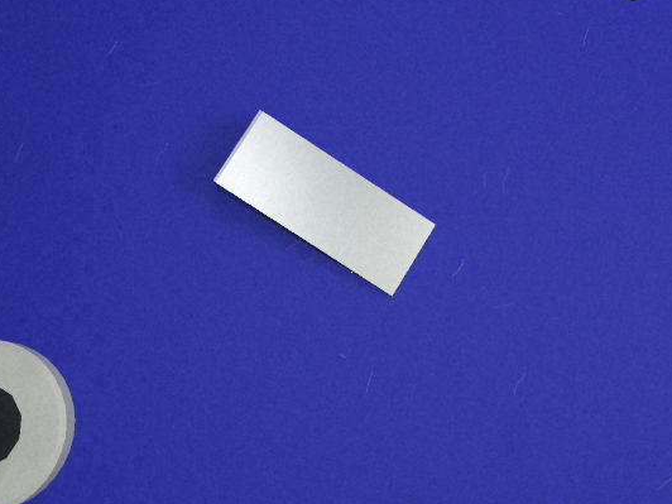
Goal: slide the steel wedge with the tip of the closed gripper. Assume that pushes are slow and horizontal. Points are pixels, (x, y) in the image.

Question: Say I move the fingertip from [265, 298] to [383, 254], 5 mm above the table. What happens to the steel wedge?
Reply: It slides, and turns counterclockwise by about 15° (seen from above).

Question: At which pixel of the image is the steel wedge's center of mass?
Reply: [303, 191]

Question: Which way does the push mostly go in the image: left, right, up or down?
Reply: right
